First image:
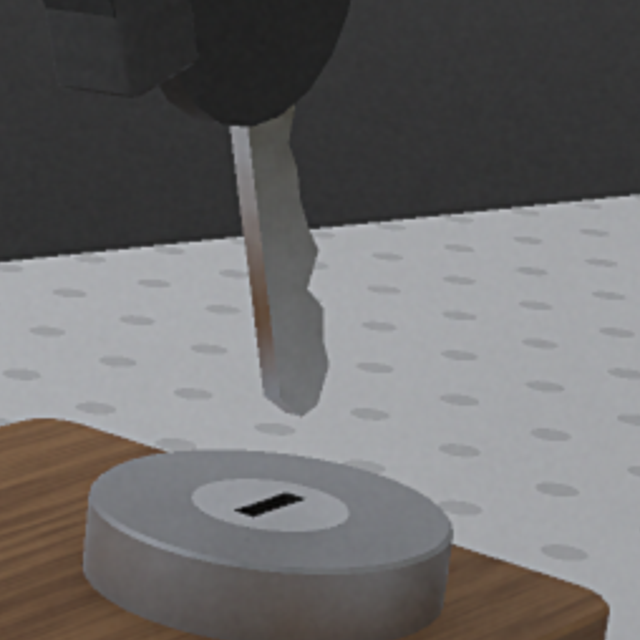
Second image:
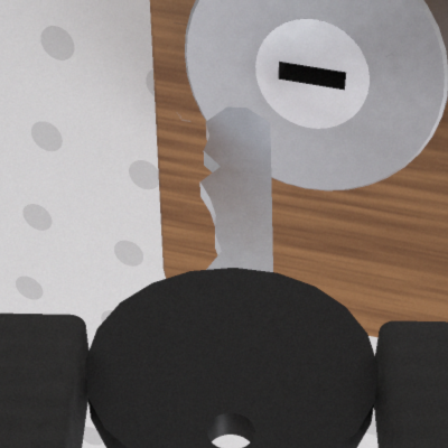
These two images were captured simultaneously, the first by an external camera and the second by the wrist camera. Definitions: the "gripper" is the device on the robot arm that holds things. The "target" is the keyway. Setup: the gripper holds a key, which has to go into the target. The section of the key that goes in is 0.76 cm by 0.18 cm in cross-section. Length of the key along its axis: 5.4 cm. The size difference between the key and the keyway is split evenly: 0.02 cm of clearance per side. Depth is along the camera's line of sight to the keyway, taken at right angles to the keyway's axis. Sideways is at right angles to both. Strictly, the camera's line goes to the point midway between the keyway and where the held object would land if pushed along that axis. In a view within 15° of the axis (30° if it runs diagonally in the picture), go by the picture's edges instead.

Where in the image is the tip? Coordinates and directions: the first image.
(301, 409)
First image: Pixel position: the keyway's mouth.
(270, 505)
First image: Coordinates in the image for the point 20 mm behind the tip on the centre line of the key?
(277, 202)
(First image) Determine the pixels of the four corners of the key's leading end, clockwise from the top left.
(285, 412), (300, 401), (317, 405), (302, 416)
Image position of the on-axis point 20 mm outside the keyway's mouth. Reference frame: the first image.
(295, 281)
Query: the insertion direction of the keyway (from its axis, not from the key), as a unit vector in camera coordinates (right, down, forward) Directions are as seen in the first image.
[-0.05, 0.94, 0.33]
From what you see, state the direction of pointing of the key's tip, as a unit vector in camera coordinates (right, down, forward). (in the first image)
[0.19, 0.86, 0.48]
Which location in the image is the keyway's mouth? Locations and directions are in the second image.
(311, 75)
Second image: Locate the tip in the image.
(236, 114)
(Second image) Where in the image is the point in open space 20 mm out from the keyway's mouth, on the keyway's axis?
(263, 166)
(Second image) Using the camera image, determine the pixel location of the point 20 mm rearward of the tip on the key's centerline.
(234, 225)
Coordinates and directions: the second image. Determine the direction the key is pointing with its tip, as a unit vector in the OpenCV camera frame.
[0.00, -0.74, 0.67]
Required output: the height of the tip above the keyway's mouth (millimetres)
6.8
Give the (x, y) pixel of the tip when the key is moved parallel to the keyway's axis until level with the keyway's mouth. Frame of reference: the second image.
(253, 85)
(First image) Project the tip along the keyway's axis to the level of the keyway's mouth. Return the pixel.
(292, 481)
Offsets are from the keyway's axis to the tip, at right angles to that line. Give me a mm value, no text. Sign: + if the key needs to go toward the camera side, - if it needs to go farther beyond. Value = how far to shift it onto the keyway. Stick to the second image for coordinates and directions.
5.2
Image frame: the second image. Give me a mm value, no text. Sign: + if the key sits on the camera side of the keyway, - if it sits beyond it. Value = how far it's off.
-5.2
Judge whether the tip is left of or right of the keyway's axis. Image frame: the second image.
Left
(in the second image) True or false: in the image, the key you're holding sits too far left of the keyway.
True
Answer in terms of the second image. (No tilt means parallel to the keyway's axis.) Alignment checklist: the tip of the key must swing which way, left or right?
right
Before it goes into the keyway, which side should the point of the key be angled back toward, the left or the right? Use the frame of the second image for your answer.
It should be angled back toward the right.
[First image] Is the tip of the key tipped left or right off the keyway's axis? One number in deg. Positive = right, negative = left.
12
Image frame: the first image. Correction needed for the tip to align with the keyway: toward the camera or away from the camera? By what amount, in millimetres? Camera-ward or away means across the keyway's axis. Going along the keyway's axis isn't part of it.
7.2 mm toward
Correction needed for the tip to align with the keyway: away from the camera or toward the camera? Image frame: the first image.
Toward
